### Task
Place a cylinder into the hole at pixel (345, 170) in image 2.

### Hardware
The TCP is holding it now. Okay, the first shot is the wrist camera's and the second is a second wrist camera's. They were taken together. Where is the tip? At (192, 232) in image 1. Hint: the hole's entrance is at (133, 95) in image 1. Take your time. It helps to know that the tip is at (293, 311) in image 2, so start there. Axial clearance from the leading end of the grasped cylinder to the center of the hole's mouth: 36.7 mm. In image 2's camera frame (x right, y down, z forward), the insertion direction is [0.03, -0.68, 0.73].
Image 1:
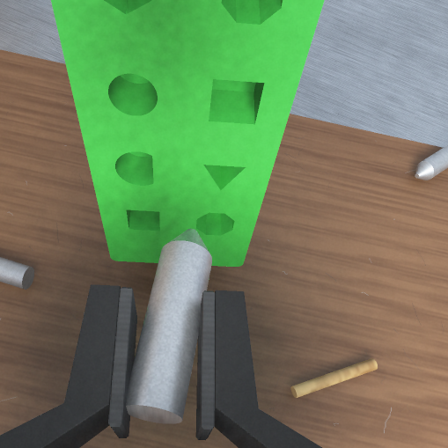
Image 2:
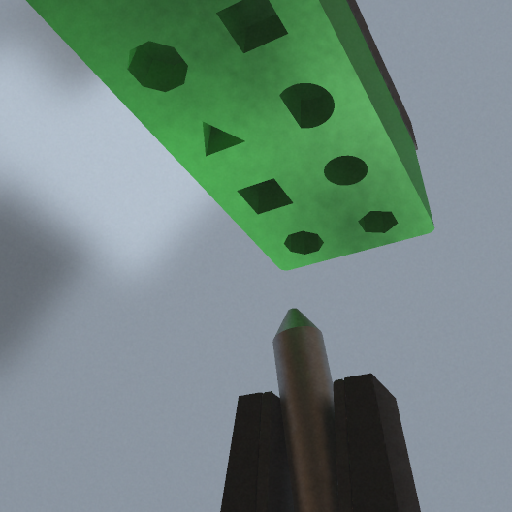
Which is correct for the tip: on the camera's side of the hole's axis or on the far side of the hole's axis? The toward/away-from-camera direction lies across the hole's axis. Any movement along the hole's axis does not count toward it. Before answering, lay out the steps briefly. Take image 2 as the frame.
Image 2: tip at (293, 311), hole at (345, 170)
Image 1: tip at (192, 232), hole at (133, 95)
Let g be the gap along the axis, d the offset away from image 2's camera, and s the offset to the right in image 2
s ≈ -14.0 mm
In image 2 it looks 29.7 mm out along the axis: 0.73 g + 0.68 d + 0.05 s = 29.7
In image 1 it looks 23.0 mm out along the axis: 0.66 g - 0.73 d - 0.19 s = 23.0
Solving: g = 36.7 mm, d = 5.3 mm
Final answer: far side
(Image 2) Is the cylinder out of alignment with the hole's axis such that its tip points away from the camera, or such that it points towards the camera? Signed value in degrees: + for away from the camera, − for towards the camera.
0
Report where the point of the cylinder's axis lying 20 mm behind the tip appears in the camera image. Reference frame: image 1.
(174, 315)
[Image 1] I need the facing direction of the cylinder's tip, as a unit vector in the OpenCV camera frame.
[0.16, -0.89, 0.42]
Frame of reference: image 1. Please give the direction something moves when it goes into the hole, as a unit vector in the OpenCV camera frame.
[0.01, -0.93, 0.36]
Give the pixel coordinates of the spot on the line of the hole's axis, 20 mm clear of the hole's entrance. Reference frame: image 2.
(351, 232)
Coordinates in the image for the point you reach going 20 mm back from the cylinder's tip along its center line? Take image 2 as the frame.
(309, 408)
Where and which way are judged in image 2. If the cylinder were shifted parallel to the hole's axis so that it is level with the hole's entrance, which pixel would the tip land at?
(294, 185)
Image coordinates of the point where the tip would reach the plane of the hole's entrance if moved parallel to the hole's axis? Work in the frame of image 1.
(195, 102)
